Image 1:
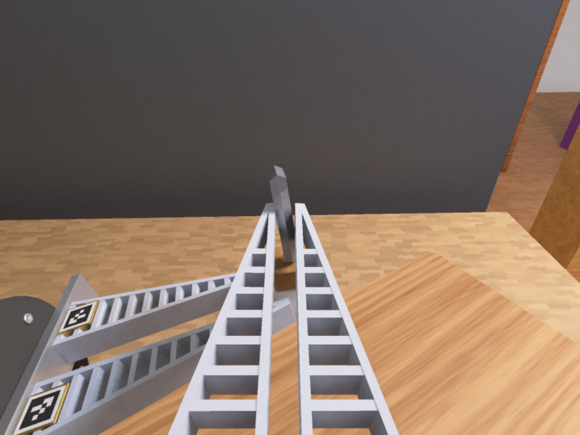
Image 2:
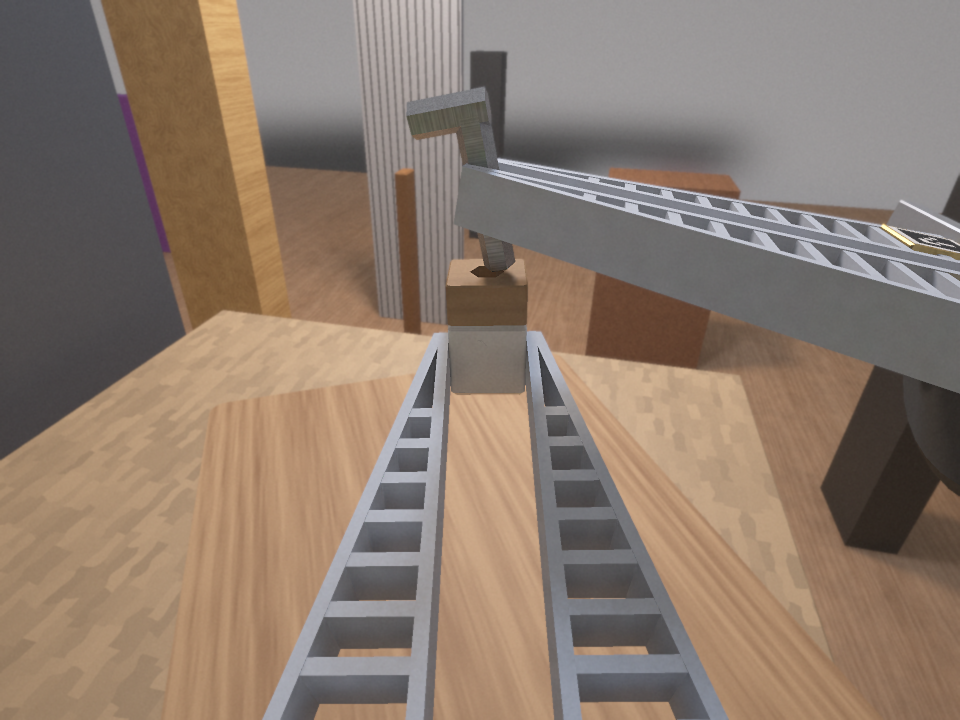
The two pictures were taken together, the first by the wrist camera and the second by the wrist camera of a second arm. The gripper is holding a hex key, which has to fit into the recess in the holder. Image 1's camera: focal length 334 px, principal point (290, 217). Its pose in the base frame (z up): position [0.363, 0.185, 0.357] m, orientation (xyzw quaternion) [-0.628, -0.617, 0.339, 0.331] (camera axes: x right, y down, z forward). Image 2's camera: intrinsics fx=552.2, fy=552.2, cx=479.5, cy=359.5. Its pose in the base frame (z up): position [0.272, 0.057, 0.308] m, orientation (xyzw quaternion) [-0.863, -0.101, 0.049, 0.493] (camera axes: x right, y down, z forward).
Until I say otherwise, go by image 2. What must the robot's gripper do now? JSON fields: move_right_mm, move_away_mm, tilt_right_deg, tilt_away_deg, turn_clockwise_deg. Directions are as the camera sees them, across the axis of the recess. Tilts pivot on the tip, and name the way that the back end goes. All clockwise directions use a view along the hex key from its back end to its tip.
{"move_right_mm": -3.2, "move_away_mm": 0.0, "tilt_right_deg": 10, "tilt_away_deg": 6, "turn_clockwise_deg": -5}
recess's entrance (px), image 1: (290, 257)
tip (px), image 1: (292, 258)
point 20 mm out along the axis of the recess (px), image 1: (289, 220)
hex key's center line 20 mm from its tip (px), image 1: (284, 218)
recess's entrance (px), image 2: (487, 271)
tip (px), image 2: (500, 265)
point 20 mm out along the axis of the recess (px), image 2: (486, 190)
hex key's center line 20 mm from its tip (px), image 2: (484, 187)
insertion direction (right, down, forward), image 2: [0.02, 0.86, 0.51]
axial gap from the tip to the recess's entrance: 2 mm
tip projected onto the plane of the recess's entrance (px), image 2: (500, 271)
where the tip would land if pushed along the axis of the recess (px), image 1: (292, 261)
